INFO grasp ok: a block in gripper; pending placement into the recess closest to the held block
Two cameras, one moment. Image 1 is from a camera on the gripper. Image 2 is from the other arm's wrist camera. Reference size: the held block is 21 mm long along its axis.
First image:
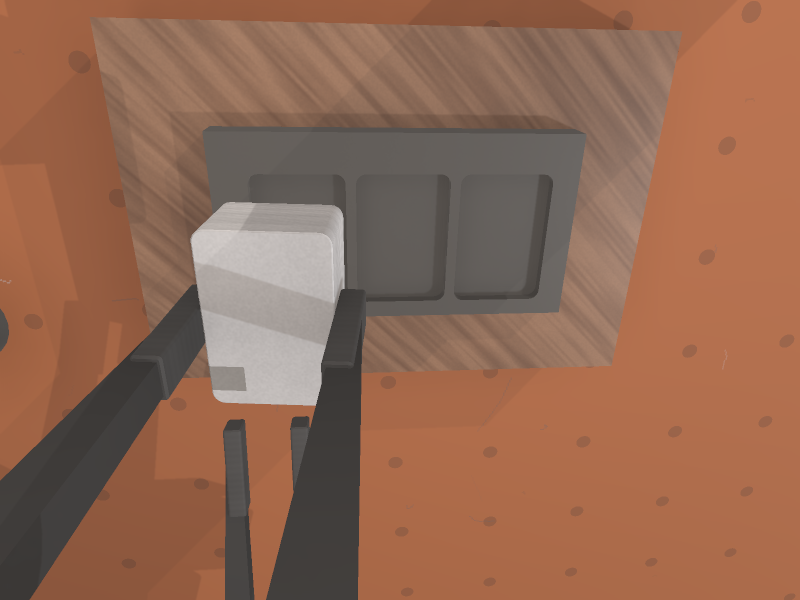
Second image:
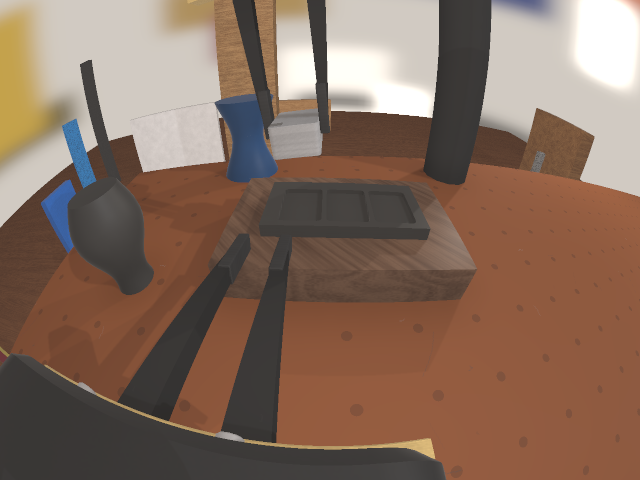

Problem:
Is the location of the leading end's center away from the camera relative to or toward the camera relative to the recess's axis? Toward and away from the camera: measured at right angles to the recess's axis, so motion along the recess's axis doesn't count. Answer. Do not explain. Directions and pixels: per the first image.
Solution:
Toward
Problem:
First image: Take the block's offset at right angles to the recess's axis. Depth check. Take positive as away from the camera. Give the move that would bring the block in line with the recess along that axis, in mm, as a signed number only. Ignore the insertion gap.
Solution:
+3.5
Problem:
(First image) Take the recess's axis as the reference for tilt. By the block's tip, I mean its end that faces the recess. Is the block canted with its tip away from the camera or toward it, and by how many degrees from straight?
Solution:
Tip toward the camera, 2°
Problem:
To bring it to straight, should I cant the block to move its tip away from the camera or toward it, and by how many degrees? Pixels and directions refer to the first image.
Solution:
Tip away from the camera, 2°
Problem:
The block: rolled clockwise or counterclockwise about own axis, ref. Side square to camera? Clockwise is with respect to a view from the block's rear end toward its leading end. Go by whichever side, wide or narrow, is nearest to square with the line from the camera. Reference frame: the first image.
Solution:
Counterclockwise
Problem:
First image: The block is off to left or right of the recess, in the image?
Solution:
Left
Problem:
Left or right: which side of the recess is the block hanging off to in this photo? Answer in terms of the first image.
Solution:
left
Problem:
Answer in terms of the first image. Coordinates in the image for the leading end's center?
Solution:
(286, 286)
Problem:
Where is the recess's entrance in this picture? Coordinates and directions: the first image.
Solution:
(300, 241)
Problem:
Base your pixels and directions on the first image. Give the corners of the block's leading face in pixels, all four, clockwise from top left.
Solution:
(218, 201), (343, 204), (346, 361), (237, 357)
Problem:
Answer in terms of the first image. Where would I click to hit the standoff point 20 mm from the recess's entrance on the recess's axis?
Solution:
(295, 263)
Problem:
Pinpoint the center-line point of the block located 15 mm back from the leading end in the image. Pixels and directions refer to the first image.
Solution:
(274, 312)
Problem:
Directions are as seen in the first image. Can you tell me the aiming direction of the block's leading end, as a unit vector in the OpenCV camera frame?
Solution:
[0.02, -0.44, 0.90]
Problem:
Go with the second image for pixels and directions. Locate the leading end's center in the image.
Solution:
(300, 145)
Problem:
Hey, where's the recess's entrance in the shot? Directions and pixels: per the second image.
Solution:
(301, 203)
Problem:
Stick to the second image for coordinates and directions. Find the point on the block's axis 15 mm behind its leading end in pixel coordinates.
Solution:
(297, 125)
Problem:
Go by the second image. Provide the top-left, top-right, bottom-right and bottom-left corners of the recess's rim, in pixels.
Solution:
(285, 189), (322, 189), (321, 220), (276, 220)
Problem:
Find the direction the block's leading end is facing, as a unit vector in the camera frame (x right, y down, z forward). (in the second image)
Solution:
[0.10, 0.76, 0.64]
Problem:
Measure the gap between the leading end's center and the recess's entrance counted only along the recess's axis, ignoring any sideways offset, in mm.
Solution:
45.3 mm
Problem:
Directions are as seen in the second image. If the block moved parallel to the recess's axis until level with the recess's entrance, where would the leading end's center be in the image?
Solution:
(302, 200)
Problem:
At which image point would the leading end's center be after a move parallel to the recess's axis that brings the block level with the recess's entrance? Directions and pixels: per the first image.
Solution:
(299, 231)
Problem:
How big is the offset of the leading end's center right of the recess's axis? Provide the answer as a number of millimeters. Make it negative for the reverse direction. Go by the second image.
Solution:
0.4
